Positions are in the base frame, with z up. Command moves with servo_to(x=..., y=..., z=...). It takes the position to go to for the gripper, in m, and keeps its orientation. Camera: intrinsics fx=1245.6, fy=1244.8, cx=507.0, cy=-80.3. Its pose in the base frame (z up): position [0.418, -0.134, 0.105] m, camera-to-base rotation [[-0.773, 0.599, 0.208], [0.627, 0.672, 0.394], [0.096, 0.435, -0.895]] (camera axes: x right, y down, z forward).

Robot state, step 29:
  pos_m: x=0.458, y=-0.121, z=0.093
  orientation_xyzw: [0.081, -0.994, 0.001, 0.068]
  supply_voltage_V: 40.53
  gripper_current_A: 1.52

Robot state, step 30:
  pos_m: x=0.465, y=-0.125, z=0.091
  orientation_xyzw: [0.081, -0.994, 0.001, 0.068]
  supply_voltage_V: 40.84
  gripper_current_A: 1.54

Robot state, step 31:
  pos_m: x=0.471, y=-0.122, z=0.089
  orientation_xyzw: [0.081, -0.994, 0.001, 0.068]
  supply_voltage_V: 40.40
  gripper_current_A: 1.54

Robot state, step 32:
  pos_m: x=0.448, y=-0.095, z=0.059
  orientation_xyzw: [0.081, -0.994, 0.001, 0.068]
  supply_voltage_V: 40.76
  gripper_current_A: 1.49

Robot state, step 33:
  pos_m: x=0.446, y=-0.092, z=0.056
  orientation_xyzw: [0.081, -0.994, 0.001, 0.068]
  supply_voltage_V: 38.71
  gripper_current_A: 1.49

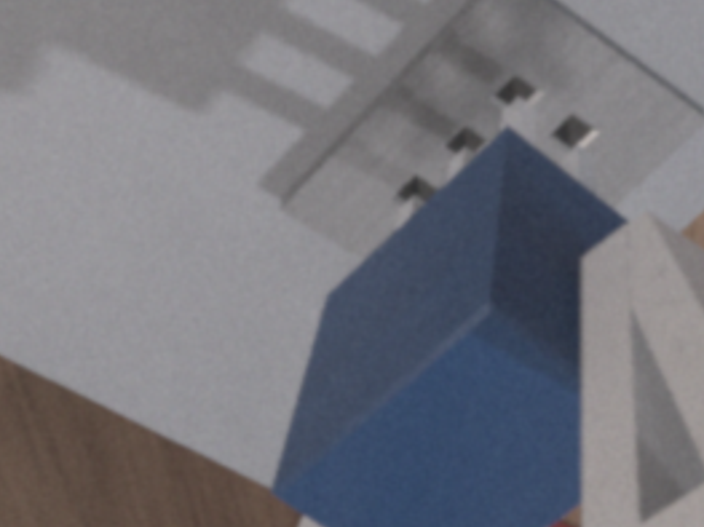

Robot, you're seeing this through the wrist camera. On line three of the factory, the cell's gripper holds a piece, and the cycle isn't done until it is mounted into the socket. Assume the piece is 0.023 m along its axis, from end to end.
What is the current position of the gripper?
x=0.446, y=-0.092, z=0.056
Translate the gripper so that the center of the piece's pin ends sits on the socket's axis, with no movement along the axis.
servo_to(x=0.447, y=-0.091, z=0.056)
